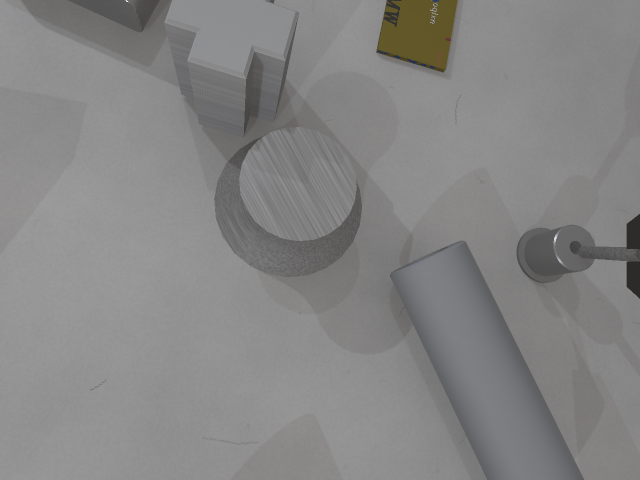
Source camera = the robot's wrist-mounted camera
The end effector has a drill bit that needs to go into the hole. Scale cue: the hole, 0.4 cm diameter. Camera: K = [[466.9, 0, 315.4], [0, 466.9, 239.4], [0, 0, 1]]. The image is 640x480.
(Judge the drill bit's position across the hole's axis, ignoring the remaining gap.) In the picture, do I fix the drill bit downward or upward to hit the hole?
Fix it upward in the picture.
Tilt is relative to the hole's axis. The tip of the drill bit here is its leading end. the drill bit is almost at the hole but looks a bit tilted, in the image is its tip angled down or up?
its tip is angled up.
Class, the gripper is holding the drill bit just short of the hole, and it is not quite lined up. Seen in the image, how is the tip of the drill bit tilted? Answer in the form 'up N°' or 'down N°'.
up 8.0°
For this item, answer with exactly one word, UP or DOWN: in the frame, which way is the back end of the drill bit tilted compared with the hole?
DOWN
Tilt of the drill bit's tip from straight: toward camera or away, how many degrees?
Away, 11.5°
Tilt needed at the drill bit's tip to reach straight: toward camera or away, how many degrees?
Toward, 11.5°
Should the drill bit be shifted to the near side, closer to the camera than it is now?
Yes
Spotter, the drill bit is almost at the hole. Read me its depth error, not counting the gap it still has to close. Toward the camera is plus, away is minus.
-1.7 mm
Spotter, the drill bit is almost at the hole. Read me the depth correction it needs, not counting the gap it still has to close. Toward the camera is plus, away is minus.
+1.7 mm
